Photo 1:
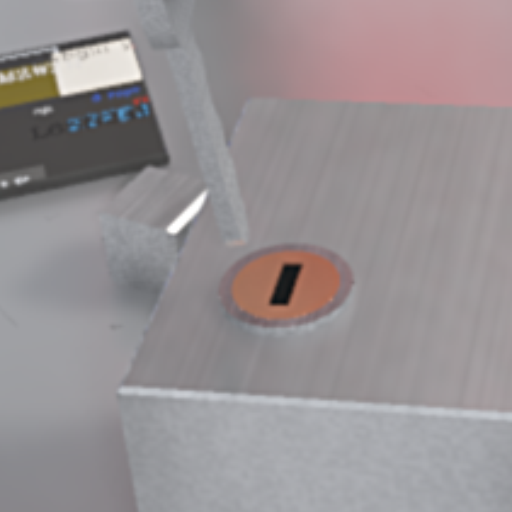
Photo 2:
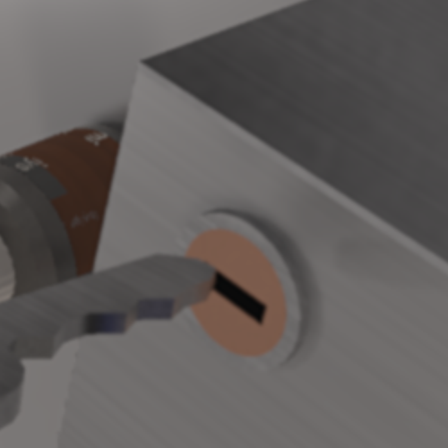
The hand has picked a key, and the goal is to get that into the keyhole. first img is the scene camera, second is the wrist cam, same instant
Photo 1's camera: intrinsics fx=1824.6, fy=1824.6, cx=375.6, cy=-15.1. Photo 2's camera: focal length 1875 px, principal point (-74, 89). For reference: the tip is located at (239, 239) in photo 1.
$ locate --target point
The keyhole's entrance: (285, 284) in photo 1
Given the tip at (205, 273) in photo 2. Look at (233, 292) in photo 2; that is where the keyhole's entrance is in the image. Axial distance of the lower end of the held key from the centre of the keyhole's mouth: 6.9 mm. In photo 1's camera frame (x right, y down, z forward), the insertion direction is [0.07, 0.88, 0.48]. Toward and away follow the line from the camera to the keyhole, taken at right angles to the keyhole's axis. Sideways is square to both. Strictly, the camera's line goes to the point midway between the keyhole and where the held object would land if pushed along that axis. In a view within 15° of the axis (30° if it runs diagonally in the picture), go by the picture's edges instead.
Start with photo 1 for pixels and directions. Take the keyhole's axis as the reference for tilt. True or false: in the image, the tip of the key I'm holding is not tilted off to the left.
True
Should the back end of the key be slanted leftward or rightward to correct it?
It should be slanted rightward.
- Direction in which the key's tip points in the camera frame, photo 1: [0.20, 0.87, 0.46]
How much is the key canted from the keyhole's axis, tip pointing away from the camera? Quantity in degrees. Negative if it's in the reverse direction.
-2
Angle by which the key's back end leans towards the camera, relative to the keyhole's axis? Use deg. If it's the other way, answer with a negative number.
-2
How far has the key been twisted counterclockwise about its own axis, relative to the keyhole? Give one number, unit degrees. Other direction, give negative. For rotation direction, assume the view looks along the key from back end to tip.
11
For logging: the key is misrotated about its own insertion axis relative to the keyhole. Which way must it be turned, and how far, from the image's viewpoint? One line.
clockwise 11 degrees
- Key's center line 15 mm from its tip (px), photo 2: (108, 304)
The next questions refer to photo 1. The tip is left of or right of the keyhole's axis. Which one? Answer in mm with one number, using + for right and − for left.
-5
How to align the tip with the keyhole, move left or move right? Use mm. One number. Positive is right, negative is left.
5
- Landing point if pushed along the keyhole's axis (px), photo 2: (247, 252)
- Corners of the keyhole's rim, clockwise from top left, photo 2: (205, 260), (267, 305), (262, 325), (200, 280)
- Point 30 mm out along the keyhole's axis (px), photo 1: (262, 97)
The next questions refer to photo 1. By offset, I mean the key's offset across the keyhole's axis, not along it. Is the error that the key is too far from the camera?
Yes
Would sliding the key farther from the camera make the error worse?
Yes
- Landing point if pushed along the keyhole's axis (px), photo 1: (245, 280)
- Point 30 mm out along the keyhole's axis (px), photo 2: (35, 391)
